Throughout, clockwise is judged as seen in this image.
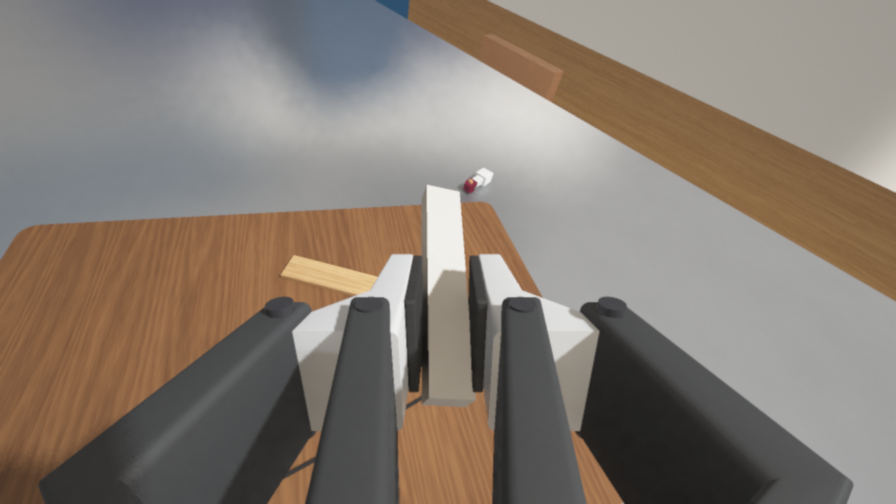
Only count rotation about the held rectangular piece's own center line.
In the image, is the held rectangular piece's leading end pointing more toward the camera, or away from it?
Away
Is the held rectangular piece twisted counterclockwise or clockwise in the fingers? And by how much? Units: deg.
Clockwise, 19°
